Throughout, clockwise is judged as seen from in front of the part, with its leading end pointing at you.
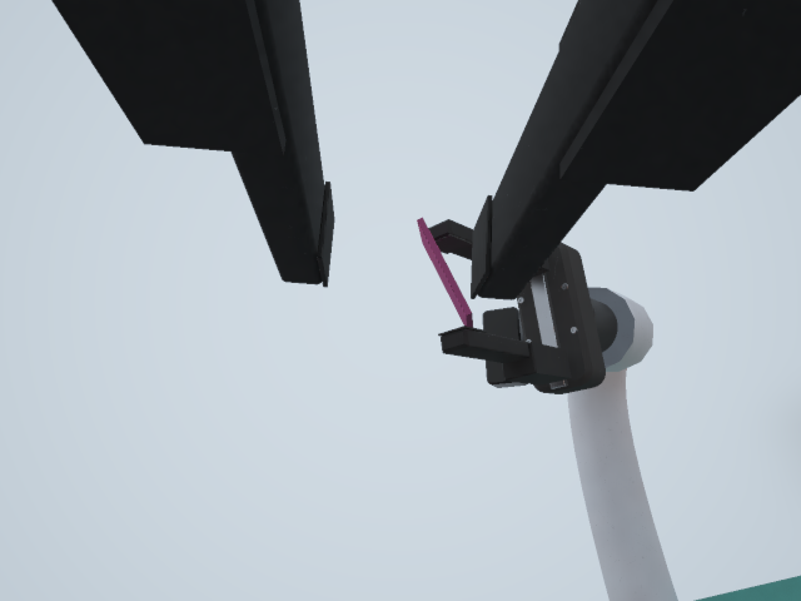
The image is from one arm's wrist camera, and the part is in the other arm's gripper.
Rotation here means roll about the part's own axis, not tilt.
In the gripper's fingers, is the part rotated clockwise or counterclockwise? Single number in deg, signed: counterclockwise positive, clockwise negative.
18
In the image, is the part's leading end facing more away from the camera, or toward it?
toward
